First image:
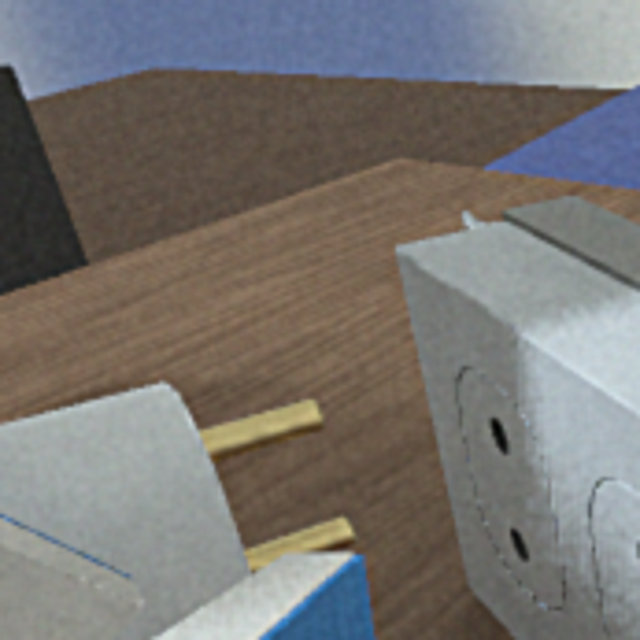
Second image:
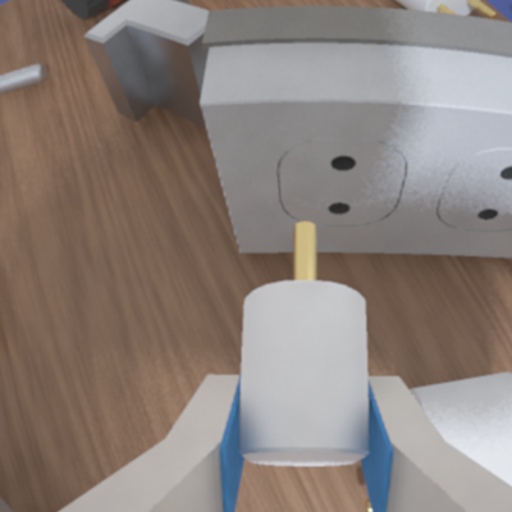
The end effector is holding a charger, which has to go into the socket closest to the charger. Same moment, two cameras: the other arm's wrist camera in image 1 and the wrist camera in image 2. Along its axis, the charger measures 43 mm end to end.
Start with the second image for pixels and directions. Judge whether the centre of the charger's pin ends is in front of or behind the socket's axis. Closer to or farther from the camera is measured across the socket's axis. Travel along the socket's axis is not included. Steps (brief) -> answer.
The second image: leading end at (304, 248), socket at (341, 187)
The first image: leading end at (336, 473), socket at (509, 492)
Let g be the gap along the axis, d the offset away from the second image's camera, and s the offset to the right in the second image
s ≈ -8.6 mm
In the second image it looks 12.5 mm out along the axis: 0.82 g + 0.58 d + 0.03 s = 12.5
In the first image it looks -10.7 mm across the axis (down is positive): 0.87 d + 0.5 s = -10.7
Solving: g = 20.8 mm, d = -7.4 mm
Answer: in front
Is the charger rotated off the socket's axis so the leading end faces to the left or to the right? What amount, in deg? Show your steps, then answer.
Leading end at (304, 248)
30 mm back along its center line: (303, 389)
If it were straight, that would be at (303, 389)
The difference has a component of 0.0 px to the right
At about 5.28 px/mm, that's 0.0 / 5.28 = 0.0 mm
Its rear end leans asin(0.0 / 30) = 0° that way
Answer: 0 degrees
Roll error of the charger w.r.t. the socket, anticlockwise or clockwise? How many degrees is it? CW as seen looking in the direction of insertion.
2 degrees clockwise
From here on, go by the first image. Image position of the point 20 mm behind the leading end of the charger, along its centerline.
(182, 523)
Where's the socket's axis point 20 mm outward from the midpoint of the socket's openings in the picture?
(376, 541)
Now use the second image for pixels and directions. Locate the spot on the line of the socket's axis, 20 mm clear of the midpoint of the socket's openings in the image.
(344, 260)
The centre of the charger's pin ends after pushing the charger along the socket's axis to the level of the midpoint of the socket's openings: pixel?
(303, 169)
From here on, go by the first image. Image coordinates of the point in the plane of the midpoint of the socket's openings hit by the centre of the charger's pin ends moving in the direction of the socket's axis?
(475, 428)
